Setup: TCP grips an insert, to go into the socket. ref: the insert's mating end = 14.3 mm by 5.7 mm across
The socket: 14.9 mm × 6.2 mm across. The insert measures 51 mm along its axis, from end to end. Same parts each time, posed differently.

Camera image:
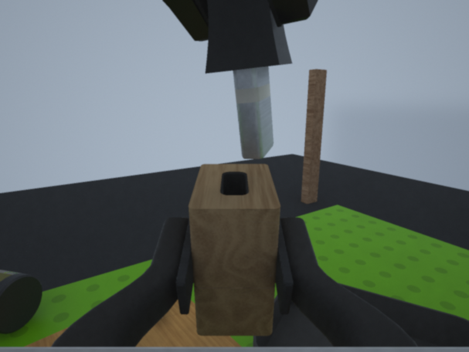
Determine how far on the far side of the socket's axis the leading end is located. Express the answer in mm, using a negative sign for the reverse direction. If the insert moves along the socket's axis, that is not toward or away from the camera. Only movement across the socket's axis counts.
3.4
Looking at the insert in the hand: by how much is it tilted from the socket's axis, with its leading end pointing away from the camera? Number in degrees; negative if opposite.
-2
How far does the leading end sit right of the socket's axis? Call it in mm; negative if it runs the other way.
6.3
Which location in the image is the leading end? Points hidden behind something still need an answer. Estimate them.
(258, 151)
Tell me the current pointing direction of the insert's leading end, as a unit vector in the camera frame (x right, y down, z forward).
[0.11, 0.94, 0.33]

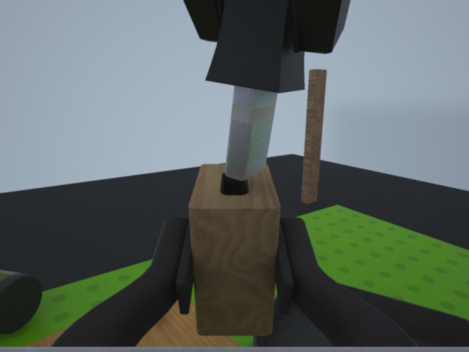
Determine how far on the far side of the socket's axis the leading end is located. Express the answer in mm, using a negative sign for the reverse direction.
-2.2
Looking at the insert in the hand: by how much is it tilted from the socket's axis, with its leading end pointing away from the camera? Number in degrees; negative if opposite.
0
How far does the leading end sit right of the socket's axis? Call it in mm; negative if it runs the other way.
3.0
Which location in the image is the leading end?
(246, 170)
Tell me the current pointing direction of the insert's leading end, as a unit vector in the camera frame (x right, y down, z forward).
[-0.11, 0.92, 0.38]

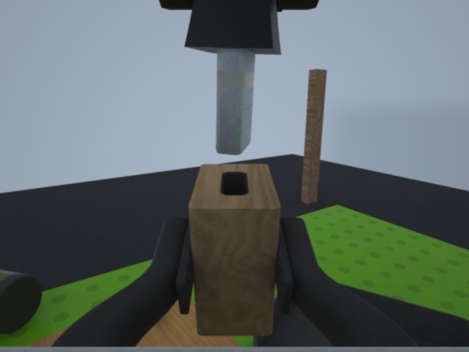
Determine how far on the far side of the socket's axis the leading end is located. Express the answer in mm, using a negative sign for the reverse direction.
-5.0
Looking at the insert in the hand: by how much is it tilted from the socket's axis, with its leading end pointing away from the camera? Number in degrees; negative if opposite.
-3
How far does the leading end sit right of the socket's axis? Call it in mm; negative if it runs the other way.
0.0
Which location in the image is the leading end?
(234, 147)
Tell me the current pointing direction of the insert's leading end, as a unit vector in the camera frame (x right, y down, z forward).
[-0.03, 0.94, 0.33]
